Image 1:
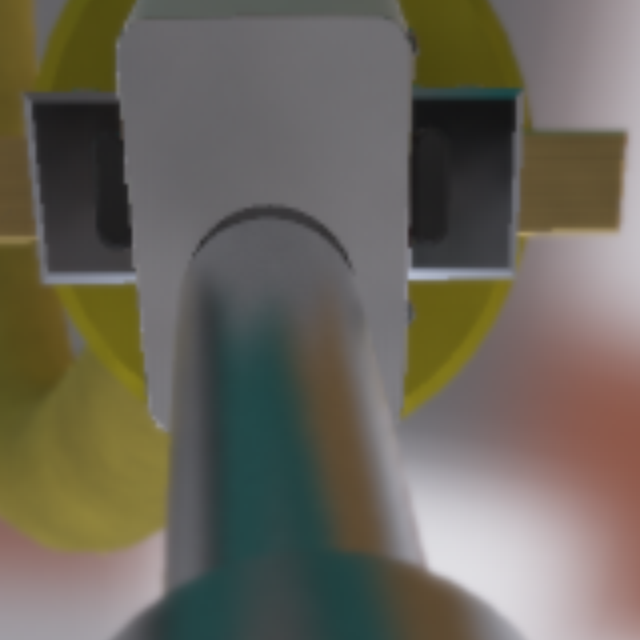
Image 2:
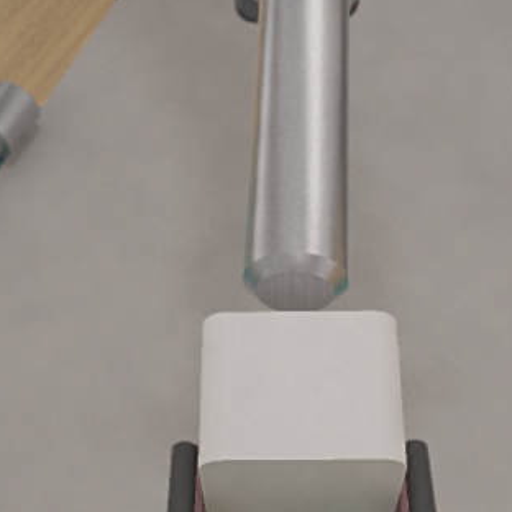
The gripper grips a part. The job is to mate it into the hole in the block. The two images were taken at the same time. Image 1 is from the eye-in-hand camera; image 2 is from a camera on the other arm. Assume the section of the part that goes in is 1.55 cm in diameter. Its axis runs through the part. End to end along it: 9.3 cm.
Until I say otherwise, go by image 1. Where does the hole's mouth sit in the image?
(271, 299)
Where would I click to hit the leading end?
(268, 312)
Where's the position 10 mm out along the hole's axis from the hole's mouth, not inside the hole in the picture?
(269, 337)
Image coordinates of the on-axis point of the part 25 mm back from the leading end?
(280, 429)
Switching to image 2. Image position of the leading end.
(295, 293)
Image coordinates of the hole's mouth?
(297, 357)
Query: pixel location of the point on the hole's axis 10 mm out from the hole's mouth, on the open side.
(295, 295)
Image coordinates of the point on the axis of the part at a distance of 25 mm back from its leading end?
(299, 157)
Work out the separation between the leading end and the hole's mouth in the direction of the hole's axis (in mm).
12 mm
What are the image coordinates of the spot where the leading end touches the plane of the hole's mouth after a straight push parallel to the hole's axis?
(296, 367)
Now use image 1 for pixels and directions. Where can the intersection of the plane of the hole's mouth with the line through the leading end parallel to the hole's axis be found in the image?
(270, 267)
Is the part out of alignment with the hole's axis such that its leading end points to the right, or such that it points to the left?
left
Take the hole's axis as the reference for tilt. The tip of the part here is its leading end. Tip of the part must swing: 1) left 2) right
2
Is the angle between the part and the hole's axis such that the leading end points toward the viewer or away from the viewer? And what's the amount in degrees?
0°
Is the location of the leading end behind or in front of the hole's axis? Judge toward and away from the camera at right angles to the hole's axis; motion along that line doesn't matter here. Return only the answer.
in front
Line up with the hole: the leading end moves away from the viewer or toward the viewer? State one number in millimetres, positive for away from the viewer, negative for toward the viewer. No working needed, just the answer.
3
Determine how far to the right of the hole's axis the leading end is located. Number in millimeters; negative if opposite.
0
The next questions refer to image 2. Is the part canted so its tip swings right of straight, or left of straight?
Left
